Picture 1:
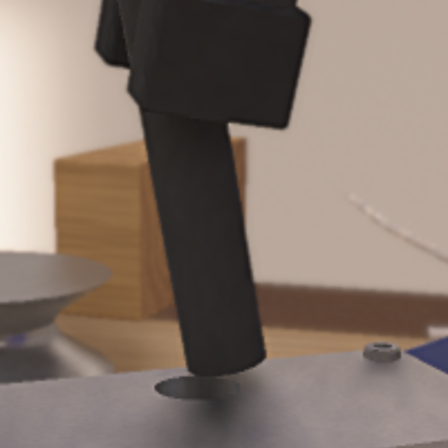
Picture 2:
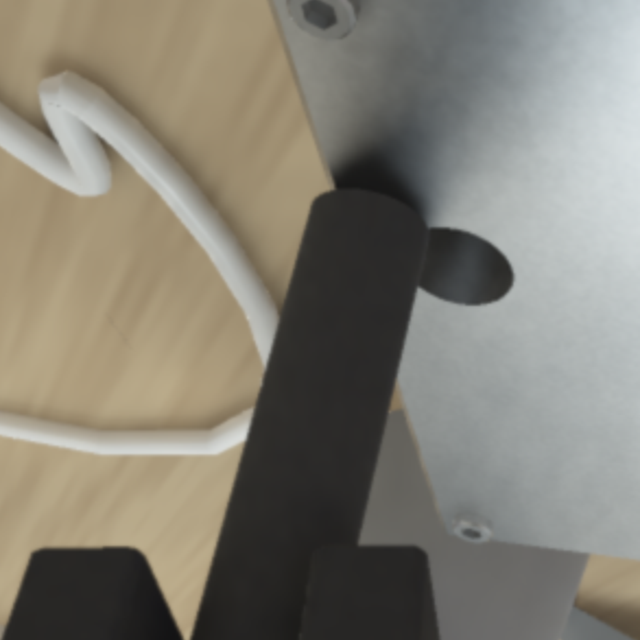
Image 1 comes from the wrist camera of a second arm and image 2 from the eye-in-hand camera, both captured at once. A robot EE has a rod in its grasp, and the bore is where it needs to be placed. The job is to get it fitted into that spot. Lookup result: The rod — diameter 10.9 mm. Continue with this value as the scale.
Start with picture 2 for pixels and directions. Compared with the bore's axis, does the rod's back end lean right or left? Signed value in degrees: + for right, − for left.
5
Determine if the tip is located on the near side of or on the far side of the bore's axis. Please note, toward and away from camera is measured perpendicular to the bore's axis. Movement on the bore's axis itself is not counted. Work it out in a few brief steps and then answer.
Picture 2: tip at (370, 223), bore at (456, 267)
Picture 1: tip at (226, 361), bore at (197, 387)
Let g be the gap along the axis, d the offset away from picture 2's camera, and s the offset to the right in picture 2
s ≈ -8.8 mm
In picture 2 it looks -1.5 mm out along the axis: 0.79 g + 0.62 d + 0.03 s = -1.5
In picture 1 it looks 3.9 mm across the axis (right is positive): -1.0 d - 0.05 s = 3.9
Solving: g = 1.2 mm, d = -3.5 mm
=> near side
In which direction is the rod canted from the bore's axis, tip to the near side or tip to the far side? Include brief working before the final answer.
If it were straight, the rod would be seen about 51° from end-on
It's seen about 61° from end-on
Its back end leans 61 - 51 = 10° to the far side, so its tip points to the near side
=> near side
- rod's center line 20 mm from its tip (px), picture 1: (201, 218)
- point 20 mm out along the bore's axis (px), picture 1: (198, 234)
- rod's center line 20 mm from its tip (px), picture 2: (318, 425)
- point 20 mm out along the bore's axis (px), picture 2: (401, 444)
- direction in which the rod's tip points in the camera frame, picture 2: [0.16, -0.91, 0.38]
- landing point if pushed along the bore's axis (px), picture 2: (373, 213)
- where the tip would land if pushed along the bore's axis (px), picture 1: (226, 369)
